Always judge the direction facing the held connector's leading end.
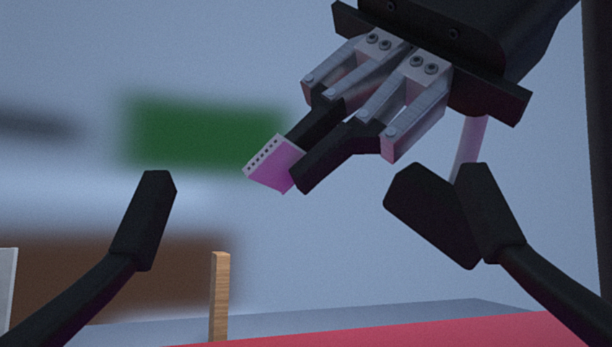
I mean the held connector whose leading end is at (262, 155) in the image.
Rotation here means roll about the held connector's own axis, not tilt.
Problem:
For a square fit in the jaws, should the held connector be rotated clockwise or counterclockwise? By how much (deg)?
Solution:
9.2° counterclockwise
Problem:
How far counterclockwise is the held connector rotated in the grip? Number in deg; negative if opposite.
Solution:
-9.2
